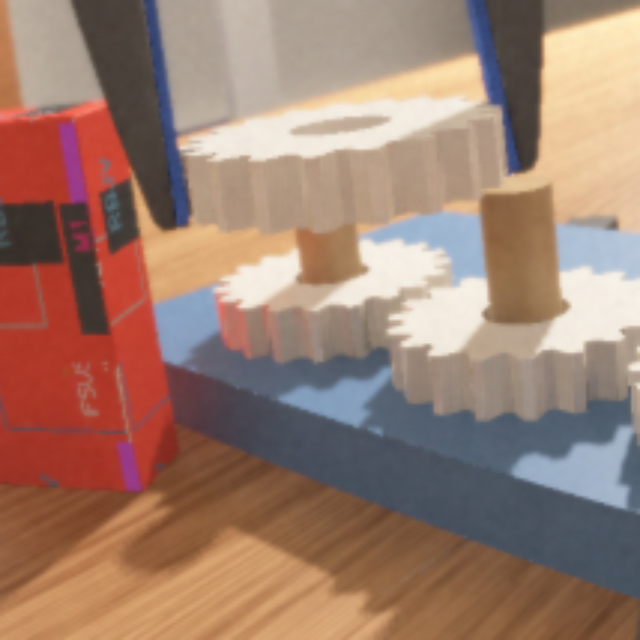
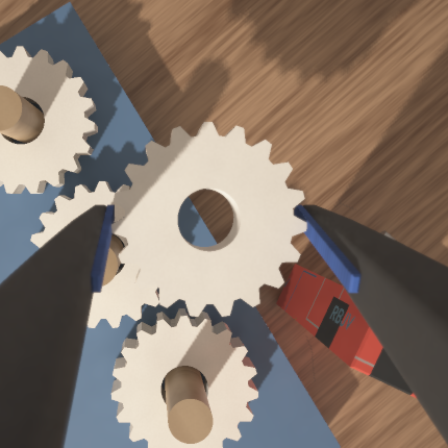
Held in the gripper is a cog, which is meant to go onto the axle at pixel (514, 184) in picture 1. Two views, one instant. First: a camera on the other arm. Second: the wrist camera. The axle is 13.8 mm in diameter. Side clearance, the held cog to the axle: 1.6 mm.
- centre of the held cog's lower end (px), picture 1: (348, 191)
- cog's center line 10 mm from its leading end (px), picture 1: (340, 131)
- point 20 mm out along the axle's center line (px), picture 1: (502, 75)
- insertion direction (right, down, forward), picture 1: [0.13, 0.98, 0.16]
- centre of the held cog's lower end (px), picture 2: (204, 217)
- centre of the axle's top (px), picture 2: (95, 264)
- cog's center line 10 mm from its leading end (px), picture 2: (208, 219)
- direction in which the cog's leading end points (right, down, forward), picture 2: [0.00, 0.00, 1.00]
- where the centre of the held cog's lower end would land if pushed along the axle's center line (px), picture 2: (201, 216)
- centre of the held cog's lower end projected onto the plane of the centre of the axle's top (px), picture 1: (353, 231)

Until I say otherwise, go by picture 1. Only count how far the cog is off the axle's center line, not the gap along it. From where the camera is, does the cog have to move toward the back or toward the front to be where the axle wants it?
back

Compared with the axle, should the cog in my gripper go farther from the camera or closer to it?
It should go farther from the camera.
